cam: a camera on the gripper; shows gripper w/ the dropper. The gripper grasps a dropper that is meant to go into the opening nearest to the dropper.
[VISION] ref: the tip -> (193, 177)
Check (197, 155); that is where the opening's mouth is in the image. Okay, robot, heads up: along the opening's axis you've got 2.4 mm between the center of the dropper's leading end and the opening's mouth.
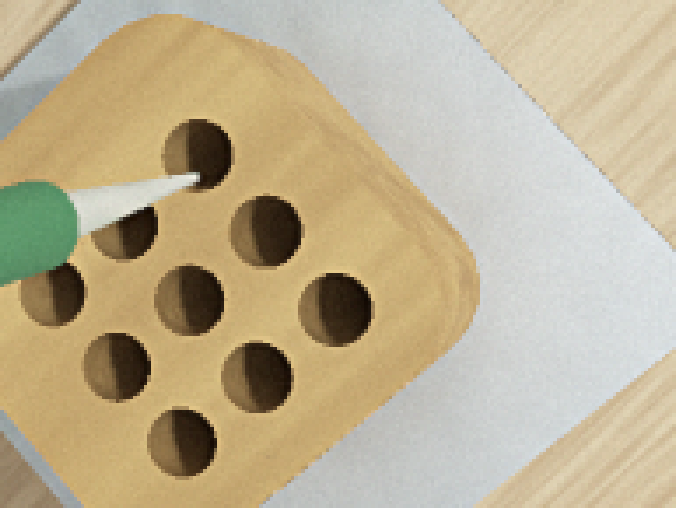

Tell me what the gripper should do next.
Swing the dropper's back end 7° right and 6° up in the image, pivoting on its tip. Move the dropper 2.8 mm up in the image. Then push it straight in.
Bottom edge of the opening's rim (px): (196, 192)
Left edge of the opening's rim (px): (161, 155)
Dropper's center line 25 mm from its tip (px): (116, 201)
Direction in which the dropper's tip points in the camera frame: [0.50, -0.21, 0.84]
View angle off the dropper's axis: 22°
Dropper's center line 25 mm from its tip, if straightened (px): (141, 177)
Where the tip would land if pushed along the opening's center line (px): (198, 177)
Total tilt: 9°
